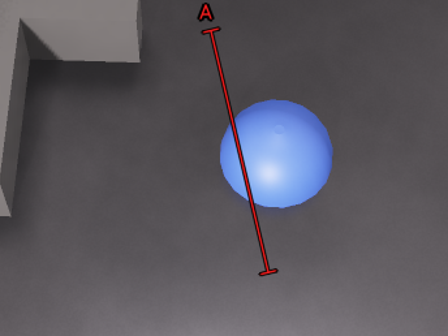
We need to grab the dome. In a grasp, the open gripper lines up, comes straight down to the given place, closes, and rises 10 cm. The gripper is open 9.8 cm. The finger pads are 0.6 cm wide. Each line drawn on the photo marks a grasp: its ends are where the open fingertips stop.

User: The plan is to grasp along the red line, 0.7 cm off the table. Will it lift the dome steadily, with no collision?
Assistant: No.
